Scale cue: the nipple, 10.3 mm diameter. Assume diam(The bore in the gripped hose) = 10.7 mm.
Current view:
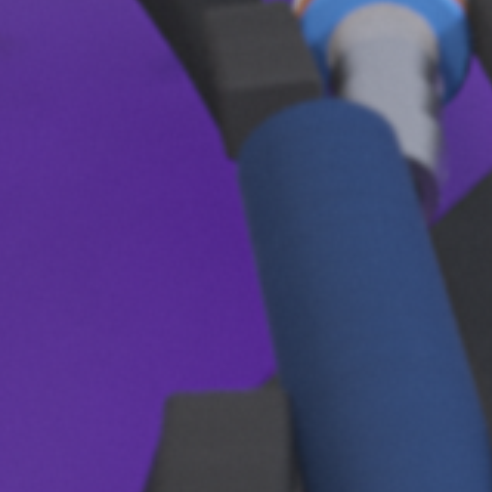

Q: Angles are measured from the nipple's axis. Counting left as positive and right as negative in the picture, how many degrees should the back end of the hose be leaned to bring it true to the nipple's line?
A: 10.0°
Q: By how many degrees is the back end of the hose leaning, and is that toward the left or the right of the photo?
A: 10.0°, toward the right.
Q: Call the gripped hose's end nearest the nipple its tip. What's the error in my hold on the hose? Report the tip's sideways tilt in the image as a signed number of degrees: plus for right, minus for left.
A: -10.0°
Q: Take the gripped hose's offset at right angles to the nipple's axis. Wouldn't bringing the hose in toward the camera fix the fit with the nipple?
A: No
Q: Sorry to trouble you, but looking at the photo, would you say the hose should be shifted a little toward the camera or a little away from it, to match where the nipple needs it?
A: away
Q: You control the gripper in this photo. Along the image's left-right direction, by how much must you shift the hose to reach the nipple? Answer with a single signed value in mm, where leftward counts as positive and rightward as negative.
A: -5.8 mm
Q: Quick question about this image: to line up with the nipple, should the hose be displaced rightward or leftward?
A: It should be displaced rightward.
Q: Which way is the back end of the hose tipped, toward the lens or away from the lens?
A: Away from the lens
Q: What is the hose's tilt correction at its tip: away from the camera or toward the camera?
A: The tip needs 16.3° away from the camera.
